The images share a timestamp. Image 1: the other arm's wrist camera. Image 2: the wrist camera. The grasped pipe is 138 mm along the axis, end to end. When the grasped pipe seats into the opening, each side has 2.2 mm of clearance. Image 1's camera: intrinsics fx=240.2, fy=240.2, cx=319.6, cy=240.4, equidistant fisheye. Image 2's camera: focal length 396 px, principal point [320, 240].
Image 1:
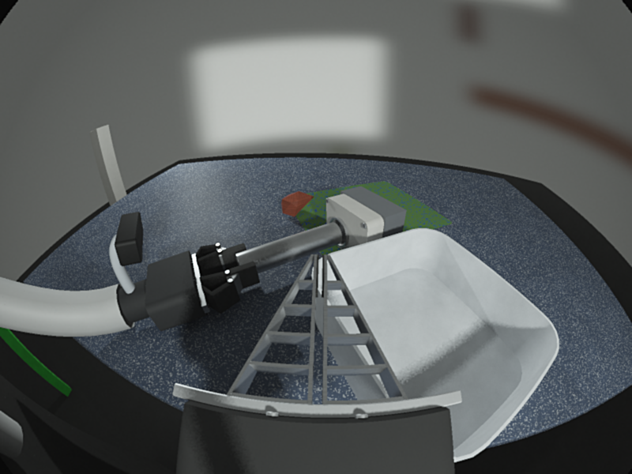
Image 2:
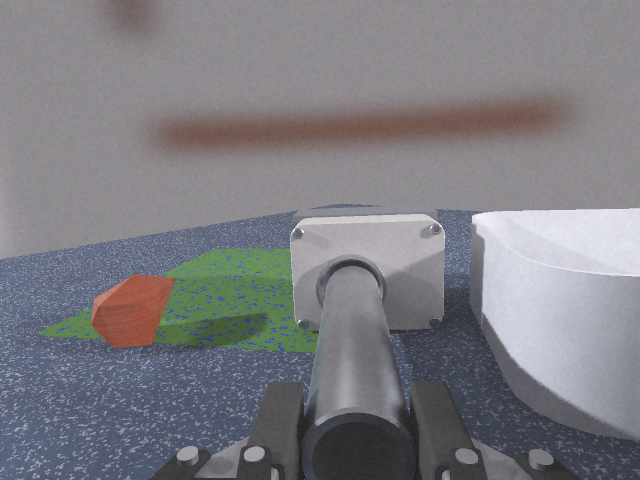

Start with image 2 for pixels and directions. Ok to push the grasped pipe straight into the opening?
Yes. It's lined up and straight, so slide it straight in.
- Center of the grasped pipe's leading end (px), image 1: [335, 233]
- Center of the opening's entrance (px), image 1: [337, 232]
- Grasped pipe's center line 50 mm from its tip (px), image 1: [303, 244]
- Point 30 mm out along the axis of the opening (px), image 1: [318, 238]
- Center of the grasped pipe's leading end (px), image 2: [352, 291]
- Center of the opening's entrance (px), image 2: [350, 290]
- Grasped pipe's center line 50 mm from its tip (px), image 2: [353, 325]
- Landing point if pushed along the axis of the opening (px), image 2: [352, 289]
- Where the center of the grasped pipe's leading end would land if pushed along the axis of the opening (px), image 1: [337, 232]
